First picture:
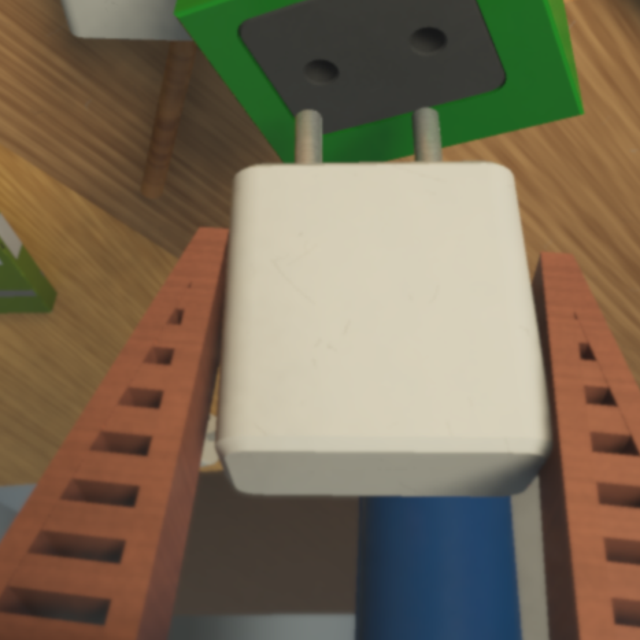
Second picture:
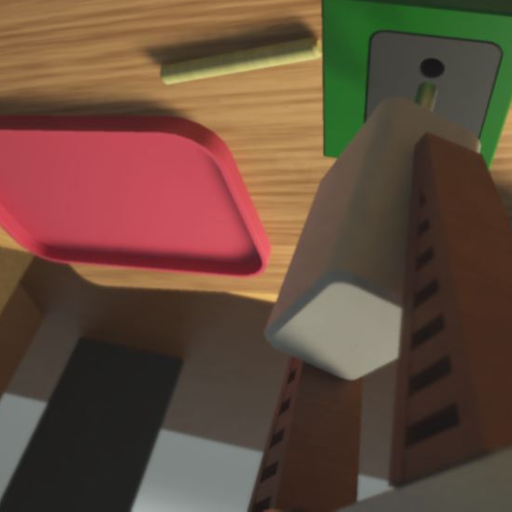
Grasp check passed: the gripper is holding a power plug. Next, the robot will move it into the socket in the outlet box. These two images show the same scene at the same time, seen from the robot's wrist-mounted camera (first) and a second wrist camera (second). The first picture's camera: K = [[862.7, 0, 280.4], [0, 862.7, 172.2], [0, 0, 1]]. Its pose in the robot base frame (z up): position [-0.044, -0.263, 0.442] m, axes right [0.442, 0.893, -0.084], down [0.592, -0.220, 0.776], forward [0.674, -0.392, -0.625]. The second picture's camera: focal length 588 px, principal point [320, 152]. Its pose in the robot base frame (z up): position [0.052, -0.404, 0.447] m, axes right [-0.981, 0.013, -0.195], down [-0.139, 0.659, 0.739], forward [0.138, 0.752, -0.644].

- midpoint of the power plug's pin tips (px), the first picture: [366, 114]
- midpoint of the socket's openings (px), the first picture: [373, 57]
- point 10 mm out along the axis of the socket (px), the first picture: [371, 101]
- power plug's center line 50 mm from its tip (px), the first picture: [378, 413]
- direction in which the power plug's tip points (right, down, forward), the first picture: [0.02, -0.82, 0.57]
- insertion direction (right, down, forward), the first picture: [0.08, -0.78, 0.63]
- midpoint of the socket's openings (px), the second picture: [426, 97]
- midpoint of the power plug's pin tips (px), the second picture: [407, 111]
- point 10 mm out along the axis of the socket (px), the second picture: [423, 125]
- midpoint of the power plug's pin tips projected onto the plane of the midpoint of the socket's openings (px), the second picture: [411, 87]
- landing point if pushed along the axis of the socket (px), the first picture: [367, 77]
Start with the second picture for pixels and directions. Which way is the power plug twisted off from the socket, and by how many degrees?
Clockwise, 23°
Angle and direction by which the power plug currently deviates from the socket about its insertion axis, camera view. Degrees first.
23° clockwise
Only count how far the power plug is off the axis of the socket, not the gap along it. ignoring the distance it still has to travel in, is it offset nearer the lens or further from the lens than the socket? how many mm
nearer the lens, 3 mm
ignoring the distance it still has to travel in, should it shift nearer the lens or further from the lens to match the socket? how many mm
further from the lens, 3 mm
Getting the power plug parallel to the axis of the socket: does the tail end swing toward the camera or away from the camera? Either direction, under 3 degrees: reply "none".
none
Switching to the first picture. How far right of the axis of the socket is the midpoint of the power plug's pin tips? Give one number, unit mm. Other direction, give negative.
-1
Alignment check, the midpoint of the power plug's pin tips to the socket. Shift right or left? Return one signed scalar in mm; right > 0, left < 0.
1
